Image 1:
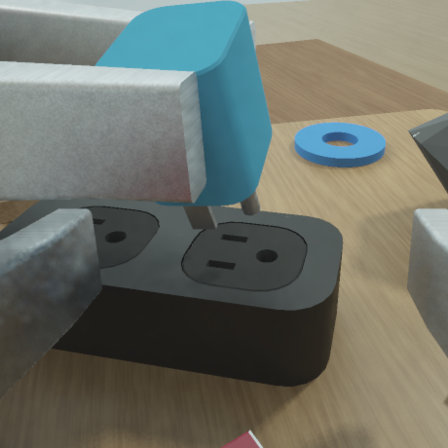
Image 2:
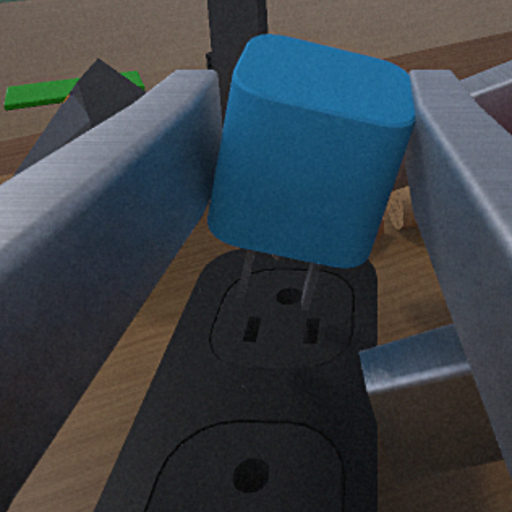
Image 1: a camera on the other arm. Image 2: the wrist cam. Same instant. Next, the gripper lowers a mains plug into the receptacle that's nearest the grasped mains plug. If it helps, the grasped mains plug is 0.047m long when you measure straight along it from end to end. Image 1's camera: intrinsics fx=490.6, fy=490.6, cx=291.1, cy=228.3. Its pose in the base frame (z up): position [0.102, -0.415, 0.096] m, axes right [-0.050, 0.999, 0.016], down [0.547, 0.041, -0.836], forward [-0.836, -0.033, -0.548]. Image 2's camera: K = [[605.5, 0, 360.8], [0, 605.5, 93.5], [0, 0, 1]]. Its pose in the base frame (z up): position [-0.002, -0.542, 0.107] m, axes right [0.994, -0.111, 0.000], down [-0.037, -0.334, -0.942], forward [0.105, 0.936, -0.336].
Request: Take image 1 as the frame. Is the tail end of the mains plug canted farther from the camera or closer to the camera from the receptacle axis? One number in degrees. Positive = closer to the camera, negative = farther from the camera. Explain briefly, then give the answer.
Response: If it were straight, the mains plug would be seen about 59° from end-on
It's seen about 48° from end-on
Its tail end leans 59 - 48 = 11° closer to the camera, so its tip points farther from the camera
So: 11
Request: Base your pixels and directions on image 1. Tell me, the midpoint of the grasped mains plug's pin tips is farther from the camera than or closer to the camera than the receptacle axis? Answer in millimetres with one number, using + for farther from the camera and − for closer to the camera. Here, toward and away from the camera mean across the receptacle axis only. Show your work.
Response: Image 1: tip at (230, 210), receptacle at (245, 253)
Image 2: tip at (278, 274), receptacle at (285, 313)
Let g be the gap along the axis, d the offset away from image 1's camera, and s the offset to the right in image 1
s ≈ -3.6 mm
In image 1 it looks 11.4 mm out along the axis: 0.81 g + 0.59 d + 0.01 s = 11.4
In image 2 it looks -1.1 mm across the axis (right is positive): -0.99 d - 0.13 s = -1.1
Solving: g = 13.0 mm, d = 1.6 mm
So: 1.6
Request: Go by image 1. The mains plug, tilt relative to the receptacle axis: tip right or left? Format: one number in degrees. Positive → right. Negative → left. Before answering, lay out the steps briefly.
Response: Tip at (230, 210)
30 mm back along its center line: (197, 113)
If it were straight, that would be at (223, 97)
The difference has a component of 25.7 px left
At about 4.53 px/mm, that's 25.7 / 4.53 = 5.7 mm
Its tail end leans asin(5.7 / 30) = 11° that way, so its tip points right
So: 11
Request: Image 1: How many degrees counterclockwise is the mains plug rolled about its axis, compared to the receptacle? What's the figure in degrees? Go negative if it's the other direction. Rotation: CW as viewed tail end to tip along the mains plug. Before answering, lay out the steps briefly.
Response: Across its tip, its midline runs from (200, 210) to (260, 210)
Matched to the receptacle, that would run from (201, 210) to (260, 210)
So it's rolled about 1° counterclockwise
So: 1
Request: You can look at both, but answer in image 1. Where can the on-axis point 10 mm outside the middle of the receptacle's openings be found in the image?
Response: (244, 222)
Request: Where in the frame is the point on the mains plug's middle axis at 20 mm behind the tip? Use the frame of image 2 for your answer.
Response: (297, 199)
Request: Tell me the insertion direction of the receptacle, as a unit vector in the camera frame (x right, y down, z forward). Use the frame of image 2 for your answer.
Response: [0.00, 0.94, 0.34]
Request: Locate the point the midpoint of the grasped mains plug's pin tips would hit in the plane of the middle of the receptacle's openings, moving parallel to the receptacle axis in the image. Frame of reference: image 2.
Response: (280, 325)
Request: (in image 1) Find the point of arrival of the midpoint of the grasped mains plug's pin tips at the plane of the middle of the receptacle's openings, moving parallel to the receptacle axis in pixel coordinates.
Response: (232, 250)
